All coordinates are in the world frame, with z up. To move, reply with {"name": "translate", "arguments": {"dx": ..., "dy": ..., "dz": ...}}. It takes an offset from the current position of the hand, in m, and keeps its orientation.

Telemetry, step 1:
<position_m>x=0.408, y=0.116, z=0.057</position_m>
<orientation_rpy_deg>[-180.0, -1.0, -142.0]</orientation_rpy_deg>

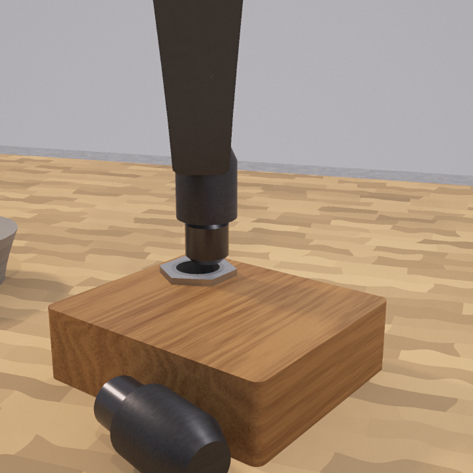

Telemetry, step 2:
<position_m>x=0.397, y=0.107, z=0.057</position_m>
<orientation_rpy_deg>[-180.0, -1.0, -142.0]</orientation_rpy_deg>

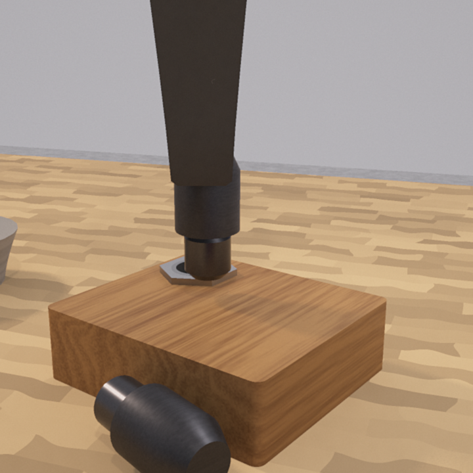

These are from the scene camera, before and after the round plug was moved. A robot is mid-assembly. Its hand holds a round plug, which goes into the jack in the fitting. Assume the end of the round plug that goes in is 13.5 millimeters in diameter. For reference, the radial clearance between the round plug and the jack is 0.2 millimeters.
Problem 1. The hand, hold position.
{"name": "translate", "arguments": {"dx": 0.000, "dy": 0.000, "dz": 0.000}}

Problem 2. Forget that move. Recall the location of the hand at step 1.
x=0.408, y=0.116, z=0.057

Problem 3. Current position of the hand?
x=0.397, y=0.107, z=0.057
